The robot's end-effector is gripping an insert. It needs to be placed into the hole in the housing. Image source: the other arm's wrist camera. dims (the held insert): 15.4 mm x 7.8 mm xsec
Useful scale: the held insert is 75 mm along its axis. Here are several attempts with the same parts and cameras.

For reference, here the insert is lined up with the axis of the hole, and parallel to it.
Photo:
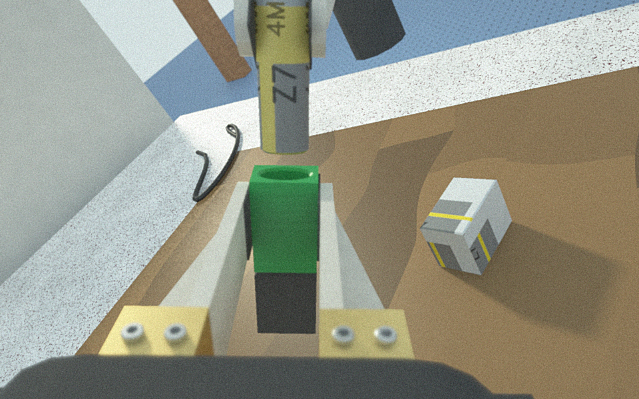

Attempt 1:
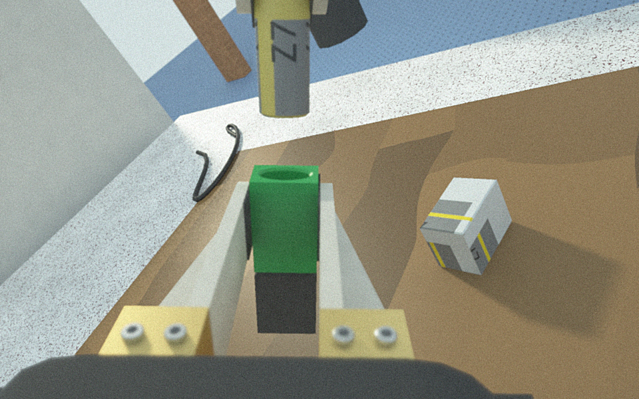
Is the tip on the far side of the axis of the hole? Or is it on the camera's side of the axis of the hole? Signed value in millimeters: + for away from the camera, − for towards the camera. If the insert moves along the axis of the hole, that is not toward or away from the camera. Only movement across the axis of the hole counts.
0.0
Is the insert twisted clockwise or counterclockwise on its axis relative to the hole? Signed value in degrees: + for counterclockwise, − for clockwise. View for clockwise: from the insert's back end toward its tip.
0
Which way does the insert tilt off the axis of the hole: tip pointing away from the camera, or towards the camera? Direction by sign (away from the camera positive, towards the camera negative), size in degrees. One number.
0
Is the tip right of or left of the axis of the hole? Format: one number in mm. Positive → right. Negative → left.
0.1
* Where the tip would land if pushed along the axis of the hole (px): (285, 173)
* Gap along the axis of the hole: 19.3 mm

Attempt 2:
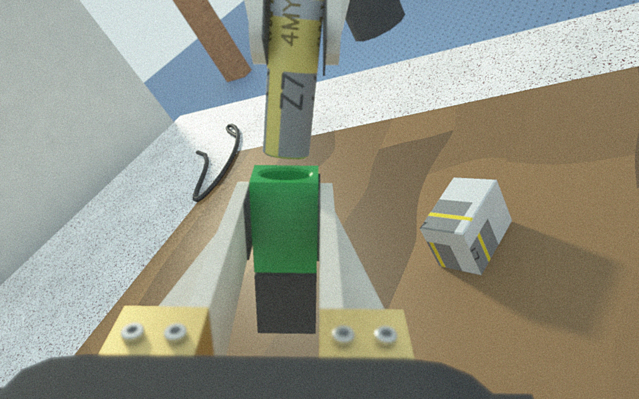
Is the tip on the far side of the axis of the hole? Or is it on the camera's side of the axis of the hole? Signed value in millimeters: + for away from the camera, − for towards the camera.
5.3
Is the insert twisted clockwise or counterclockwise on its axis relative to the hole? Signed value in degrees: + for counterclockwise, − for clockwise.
1
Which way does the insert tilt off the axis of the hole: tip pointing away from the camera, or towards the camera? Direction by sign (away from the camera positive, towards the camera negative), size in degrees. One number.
-1
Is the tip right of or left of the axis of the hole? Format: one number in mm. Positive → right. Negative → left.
0.3
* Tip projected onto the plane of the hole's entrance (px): (285, 167)
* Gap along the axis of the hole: 4.0 mm

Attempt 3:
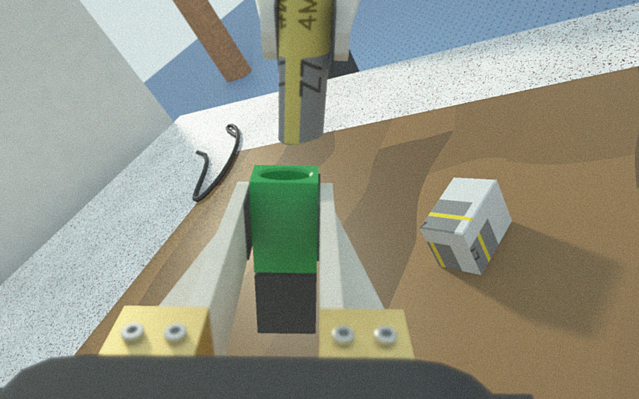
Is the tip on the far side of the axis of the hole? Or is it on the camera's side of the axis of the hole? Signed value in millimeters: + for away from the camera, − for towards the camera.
1.0
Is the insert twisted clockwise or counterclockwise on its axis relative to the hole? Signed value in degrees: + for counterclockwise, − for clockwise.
28
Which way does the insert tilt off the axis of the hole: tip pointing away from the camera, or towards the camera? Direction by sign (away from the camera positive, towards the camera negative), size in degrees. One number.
11
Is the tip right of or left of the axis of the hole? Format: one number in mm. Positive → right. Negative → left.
5.2
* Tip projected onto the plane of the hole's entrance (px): (301, 172)
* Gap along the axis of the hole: 11.4 mm

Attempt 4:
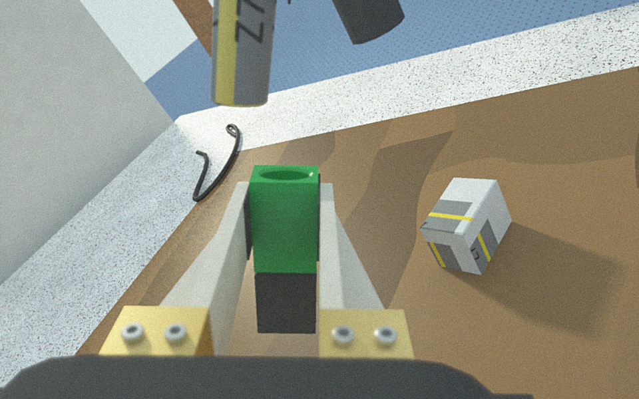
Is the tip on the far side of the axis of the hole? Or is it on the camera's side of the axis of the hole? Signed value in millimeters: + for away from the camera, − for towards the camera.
-15.5
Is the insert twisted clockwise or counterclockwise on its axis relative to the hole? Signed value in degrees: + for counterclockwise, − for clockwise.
21
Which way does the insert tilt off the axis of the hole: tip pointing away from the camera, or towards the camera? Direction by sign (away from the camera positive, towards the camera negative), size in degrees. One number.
1
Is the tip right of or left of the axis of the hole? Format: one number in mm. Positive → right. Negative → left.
-12.5
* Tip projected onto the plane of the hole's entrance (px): (244, 196)
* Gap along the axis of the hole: 27.4 mm

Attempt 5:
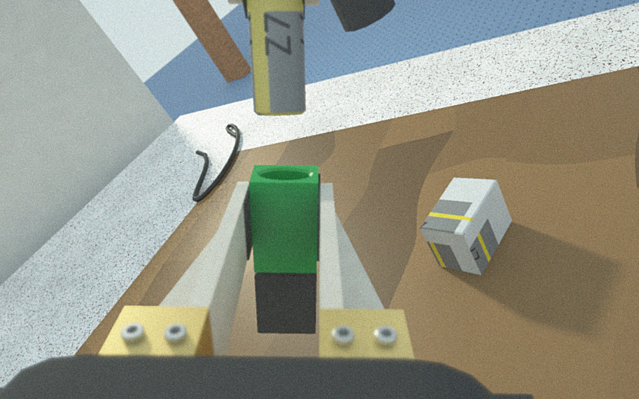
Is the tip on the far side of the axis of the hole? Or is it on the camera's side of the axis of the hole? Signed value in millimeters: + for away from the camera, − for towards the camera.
-5.5
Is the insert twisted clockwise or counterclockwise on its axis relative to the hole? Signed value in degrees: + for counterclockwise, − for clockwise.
1
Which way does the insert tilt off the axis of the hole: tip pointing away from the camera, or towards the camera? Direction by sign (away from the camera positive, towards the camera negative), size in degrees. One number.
-10
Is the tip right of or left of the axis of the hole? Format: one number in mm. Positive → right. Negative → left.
-1.2
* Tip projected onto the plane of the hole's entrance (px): (281, 180)
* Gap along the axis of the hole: 21.3 mm

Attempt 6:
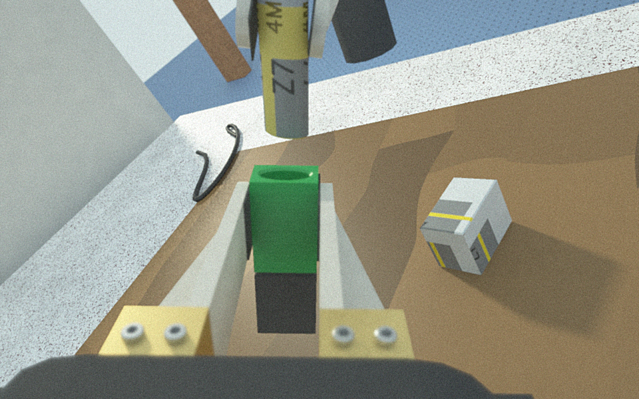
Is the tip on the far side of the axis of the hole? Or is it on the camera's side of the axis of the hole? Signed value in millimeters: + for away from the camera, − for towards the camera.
13.4
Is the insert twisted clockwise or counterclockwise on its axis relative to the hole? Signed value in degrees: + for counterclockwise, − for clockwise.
-13
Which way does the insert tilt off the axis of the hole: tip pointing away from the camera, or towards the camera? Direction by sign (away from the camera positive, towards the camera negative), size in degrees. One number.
11
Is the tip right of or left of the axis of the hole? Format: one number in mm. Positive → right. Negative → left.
0.8
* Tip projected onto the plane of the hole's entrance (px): (287, 157)
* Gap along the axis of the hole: 8.5 mm
